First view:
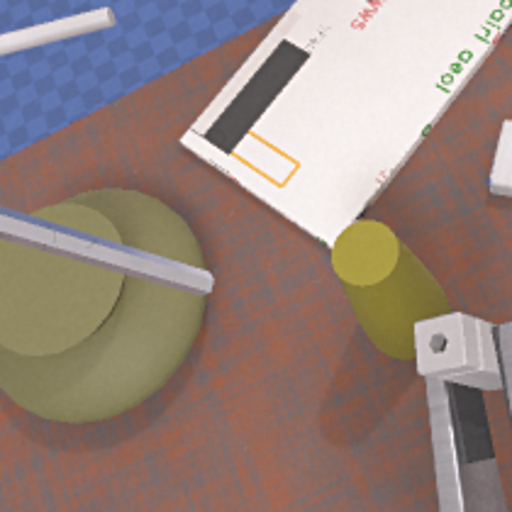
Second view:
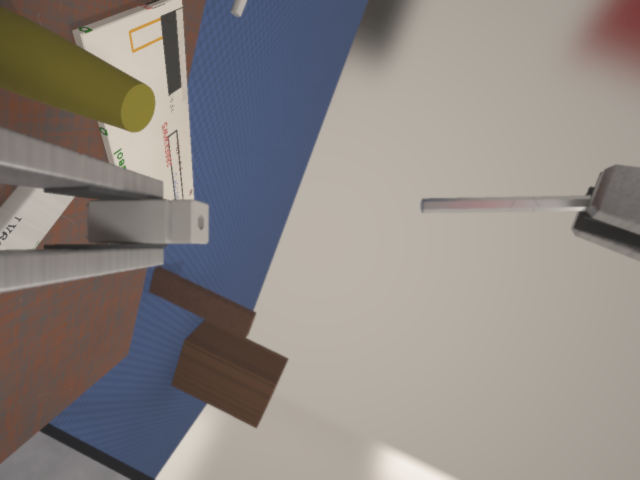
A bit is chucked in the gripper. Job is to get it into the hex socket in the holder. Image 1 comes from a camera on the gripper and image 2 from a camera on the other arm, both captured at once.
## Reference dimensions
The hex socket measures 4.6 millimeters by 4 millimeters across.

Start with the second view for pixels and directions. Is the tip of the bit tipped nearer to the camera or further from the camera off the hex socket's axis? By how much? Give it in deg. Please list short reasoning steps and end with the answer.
If it were straight, the bit would be seen about 100° from end-on
It's seen about 102° from end-on
Its rear end leans 102 - 100 = 2° further from the camera, so its tip points nearer to the camera
Answer: 2° nearer
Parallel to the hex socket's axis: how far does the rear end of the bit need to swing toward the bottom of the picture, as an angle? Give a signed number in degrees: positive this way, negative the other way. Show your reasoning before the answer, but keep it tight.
Tip at (421, 205)
30 mm back along its center line: (539, 203)
If it were straight, that would be at (541, 205)
The difference has a component of 1.4 px toward the top of the picture
At about 3.91 px/mm, that's 1.4 / 3.91 = 0.4 mm
Its rear end leans asin(0.4 / 30) = 1° that way, so its tip points toward the bottom of the picture
Answer: 1
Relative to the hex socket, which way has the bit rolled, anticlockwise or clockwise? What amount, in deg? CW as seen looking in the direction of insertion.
Unclear from this view: probably between 21° clockwise and 9° anticlockwise. I'd look again from closer, or from another side.
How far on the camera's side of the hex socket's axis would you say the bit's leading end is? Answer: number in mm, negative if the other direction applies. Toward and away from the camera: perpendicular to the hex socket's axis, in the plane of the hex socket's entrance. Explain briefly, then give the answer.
The second view: tip at (421, 205), hex socket at (201, 222)
The first view: tip at (206, 284), hex socket at (438, 343)
Let g be the gap along the axis, d the offset away from the second view's camera, and s the offset downward in the second view
s ≈ -4.3 mm
In the second view it looks 55.4 mm out along the axis: 0.92 g + 0.4 d + 0.01 s = 55.4
In the first view it looks 1.3 mm across the axis (down is positive): -0.87 d - 0.5 s = 1.3
Solving: g = 59.8 mm, d = 1.0 mm
Answer: -1.0
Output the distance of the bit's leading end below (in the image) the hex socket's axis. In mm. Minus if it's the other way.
-4.3
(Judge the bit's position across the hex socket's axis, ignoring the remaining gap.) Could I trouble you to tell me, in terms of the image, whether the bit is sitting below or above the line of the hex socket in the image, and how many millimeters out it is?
Above, 4.3 mm
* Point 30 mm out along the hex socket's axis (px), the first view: (347, 316)
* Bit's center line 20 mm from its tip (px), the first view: (98, 252)
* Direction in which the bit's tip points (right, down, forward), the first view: [0.61, 0.28, 0.74]
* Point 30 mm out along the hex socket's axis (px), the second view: (308, 222)
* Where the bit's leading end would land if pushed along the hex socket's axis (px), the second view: (202, 207)
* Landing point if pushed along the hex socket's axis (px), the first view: (420, 344)
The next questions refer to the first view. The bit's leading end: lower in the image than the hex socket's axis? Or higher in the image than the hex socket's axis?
Lower
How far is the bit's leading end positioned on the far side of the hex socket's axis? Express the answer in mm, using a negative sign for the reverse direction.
4.2
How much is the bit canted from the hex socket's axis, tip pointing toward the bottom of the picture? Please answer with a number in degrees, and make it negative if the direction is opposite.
1
